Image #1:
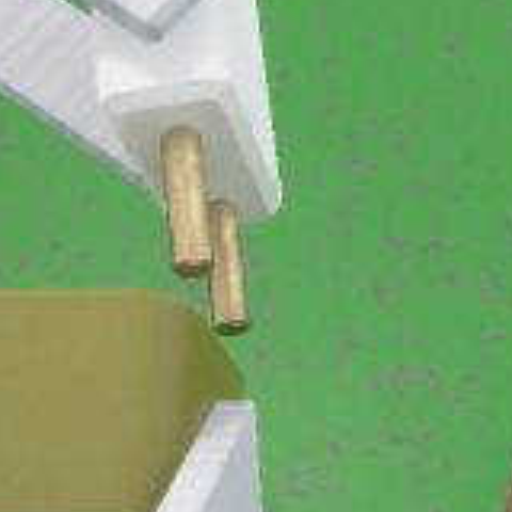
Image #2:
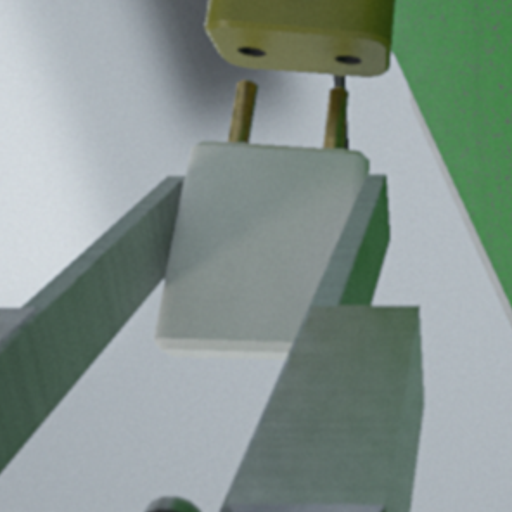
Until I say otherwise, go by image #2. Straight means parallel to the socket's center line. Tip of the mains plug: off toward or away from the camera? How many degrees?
Away, 10°

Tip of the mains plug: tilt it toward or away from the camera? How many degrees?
Toward, 10°

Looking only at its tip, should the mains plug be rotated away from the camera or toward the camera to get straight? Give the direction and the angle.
Toward the camera, 10°

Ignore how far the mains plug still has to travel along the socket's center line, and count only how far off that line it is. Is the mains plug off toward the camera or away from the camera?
away from the camera

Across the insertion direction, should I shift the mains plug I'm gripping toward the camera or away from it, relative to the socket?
I should shift it toward the camera.

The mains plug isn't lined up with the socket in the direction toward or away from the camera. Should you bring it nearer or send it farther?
Nearer

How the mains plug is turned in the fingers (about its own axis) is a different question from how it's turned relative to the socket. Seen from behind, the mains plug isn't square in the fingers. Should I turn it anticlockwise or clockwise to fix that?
anticlockwise
